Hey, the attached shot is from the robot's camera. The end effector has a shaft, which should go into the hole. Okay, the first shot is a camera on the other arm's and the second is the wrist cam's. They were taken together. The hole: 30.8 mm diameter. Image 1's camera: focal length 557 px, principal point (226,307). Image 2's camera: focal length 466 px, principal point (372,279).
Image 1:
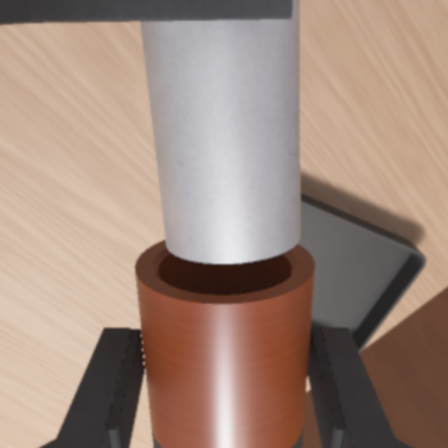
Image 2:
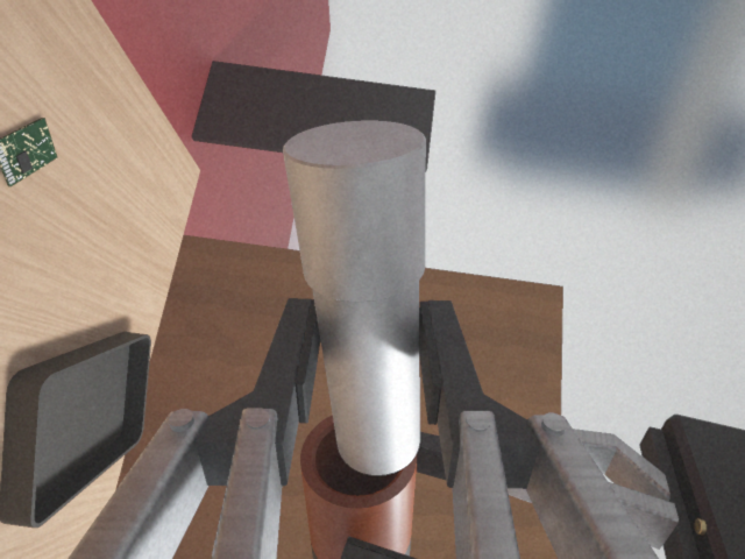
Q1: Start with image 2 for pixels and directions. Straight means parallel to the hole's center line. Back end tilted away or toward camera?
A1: toward
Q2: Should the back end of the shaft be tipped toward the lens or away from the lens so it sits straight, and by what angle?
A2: Away from the lens, 2°
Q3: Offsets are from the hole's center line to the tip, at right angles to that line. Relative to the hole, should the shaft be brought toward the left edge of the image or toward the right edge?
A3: It should be brought toward the left edge.
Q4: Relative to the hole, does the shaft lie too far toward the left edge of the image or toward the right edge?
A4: It lies too far toward the right edge.
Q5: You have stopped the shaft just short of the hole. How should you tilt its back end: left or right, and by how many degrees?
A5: Right, 3°
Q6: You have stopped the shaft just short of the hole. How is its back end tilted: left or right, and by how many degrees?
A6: Left, 3°
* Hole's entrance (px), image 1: (224,261)
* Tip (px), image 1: (233,238)
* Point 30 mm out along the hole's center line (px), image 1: (222,126)
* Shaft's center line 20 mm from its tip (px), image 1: (227,141)
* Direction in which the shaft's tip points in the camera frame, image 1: [0.06, 0.89, 0.45]
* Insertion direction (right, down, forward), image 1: [0.01, 0.87, 0.49]
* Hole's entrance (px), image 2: (358,453)
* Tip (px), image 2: (378,437)
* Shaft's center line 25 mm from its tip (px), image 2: (374,386)
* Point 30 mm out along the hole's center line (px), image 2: (357,392)
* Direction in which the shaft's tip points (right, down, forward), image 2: [0.06, 0.83, 0.56]
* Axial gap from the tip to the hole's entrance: 8 mm
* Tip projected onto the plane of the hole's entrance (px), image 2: (378,453)
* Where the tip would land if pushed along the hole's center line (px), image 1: (233,273)
